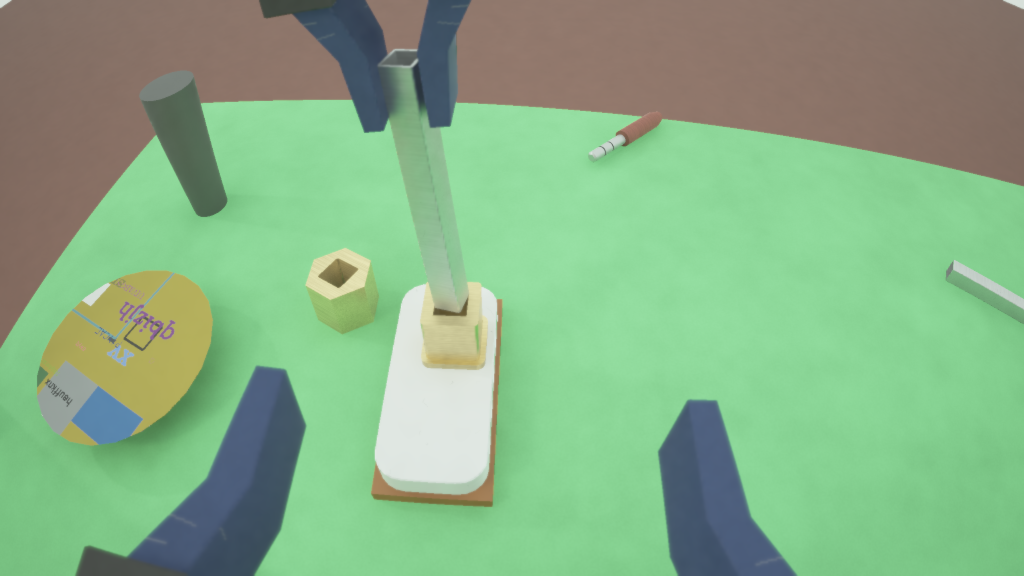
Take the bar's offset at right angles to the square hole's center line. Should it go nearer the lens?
Yes
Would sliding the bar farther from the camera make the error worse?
Yes
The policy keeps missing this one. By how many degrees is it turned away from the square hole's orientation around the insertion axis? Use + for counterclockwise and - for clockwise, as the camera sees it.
-16°
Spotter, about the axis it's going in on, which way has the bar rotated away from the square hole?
Clockwise
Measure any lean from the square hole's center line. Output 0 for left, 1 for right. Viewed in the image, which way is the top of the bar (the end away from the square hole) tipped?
0
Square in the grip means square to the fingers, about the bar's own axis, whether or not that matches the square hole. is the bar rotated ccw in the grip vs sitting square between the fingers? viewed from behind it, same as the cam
no
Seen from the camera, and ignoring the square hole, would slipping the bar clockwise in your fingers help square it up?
No
